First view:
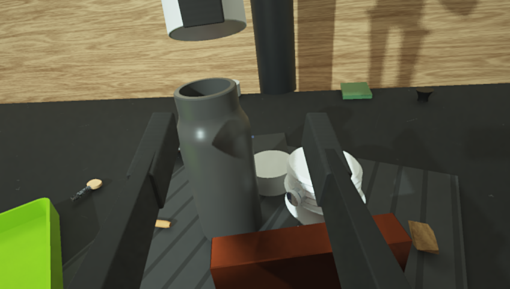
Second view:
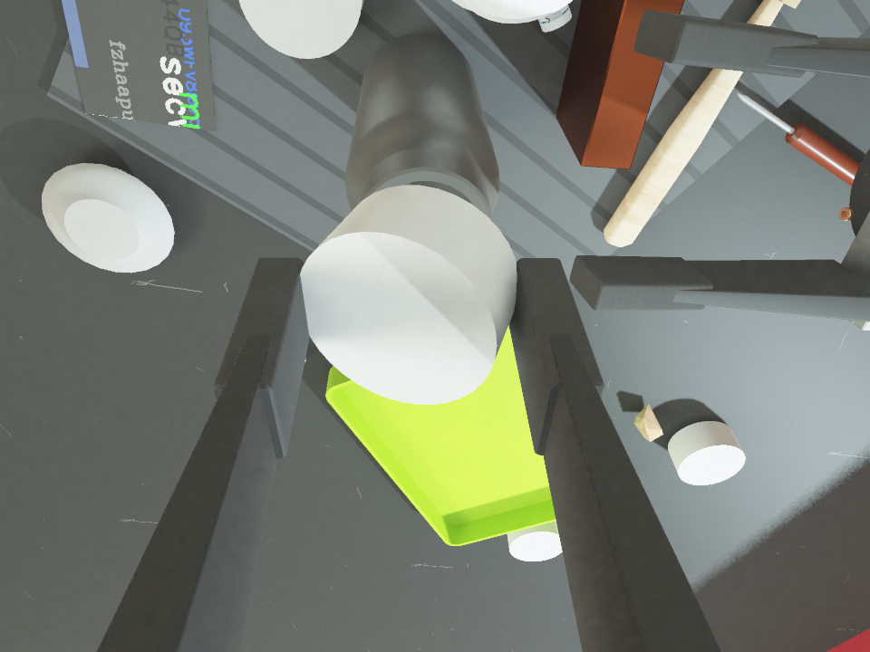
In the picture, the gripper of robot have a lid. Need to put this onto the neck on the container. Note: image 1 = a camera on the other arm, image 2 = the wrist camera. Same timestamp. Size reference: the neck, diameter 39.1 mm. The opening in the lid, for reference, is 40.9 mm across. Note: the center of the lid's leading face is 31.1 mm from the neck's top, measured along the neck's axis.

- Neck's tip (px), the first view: [204, 87]
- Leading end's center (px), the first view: [208, 31]
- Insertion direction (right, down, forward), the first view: [0.11, 0.85, 0.51]
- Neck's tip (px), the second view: [424, 233]
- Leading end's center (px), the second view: [426, 273]
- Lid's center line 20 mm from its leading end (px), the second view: [394, 324]
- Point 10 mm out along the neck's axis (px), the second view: [425, 252]
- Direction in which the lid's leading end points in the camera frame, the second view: [0.33, -0.60, 0.73]
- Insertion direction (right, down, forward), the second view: [-0.03, -0.64, 0.77]
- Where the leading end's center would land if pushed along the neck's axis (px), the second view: [424, 208]
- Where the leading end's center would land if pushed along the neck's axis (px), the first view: [217, 85]
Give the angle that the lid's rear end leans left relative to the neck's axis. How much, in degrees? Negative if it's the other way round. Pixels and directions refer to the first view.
-1
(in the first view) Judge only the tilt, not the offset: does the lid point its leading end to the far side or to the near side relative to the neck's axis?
Near side
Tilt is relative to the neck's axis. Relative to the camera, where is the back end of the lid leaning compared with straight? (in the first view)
Away from the camera
